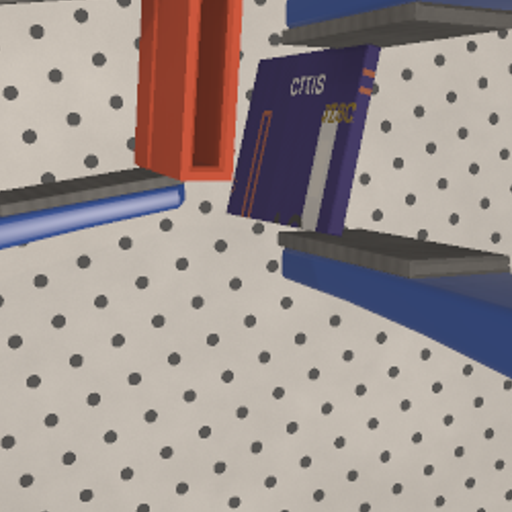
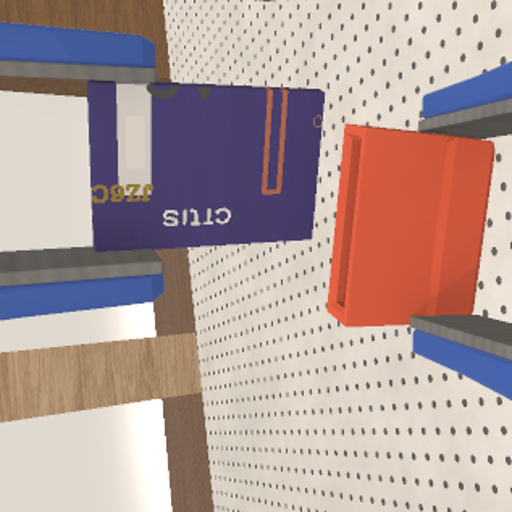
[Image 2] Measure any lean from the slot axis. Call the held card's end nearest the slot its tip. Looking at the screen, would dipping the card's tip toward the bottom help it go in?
Yes

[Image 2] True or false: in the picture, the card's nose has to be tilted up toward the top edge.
False

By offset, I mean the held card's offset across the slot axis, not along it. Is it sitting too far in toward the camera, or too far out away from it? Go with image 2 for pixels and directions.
Too far out away from it

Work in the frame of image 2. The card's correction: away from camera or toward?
Toward the camera.

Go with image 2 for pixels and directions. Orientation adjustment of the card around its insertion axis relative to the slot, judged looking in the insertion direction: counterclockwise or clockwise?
counterclockwise

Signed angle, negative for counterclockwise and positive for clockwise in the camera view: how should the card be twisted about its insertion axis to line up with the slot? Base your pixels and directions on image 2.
-12°

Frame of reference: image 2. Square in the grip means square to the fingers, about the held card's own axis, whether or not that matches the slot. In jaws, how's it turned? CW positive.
+12°

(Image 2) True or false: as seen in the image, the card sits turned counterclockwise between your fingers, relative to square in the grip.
False

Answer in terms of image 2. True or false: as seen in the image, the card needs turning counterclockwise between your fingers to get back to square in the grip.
True

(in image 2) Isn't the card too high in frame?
Yes
